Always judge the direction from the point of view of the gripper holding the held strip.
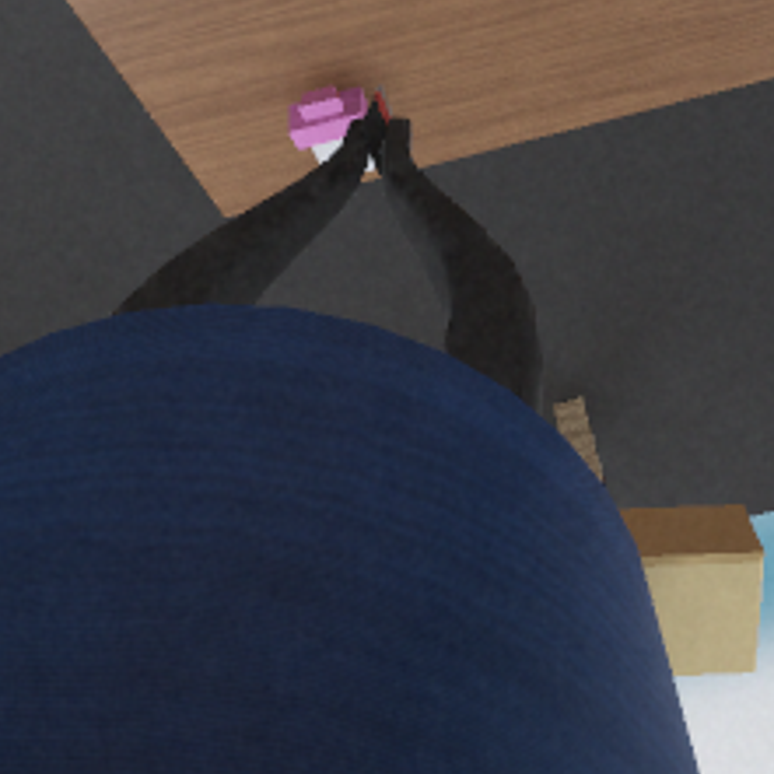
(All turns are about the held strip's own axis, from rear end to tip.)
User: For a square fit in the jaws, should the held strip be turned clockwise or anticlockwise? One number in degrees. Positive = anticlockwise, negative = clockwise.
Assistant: -18
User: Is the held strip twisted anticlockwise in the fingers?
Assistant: Yes
